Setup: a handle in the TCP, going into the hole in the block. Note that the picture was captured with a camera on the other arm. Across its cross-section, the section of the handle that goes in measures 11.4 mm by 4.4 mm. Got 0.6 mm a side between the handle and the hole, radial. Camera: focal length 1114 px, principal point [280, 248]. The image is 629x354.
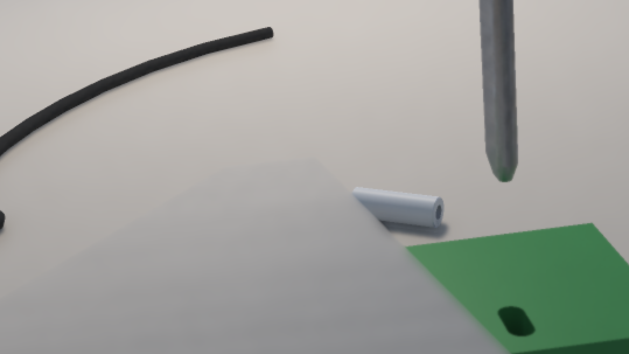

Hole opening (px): [516, 321]
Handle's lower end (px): [502, 176]
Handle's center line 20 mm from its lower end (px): [498, 78]
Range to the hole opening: 23.3 cm
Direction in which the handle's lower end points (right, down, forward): [0.12, 0.91, 0.40]
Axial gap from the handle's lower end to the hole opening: 29.3 mm
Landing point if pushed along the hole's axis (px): [503, 305]
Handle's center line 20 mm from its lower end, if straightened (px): [501, 78]
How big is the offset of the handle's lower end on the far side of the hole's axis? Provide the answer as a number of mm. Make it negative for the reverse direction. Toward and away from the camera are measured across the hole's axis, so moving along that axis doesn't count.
6.3
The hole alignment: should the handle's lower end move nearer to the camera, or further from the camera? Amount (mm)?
6.3 mm nearer
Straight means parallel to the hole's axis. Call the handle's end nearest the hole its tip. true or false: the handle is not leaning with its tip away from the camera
true
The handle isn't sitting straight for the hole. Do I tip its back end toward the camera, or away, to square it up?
Toward
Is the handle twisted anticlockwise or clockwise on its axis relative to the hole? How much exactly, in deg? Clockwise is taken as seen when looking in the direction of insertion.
0 deg
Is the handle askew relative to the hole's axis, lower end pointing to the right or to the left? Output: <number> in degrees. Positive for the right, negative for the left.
2
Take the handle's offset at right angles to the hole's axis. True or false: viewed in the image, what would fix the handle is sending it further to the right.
True
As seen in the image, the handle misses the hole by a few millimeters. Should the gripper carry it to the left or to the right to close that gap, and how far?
To the right, 2.6 mm
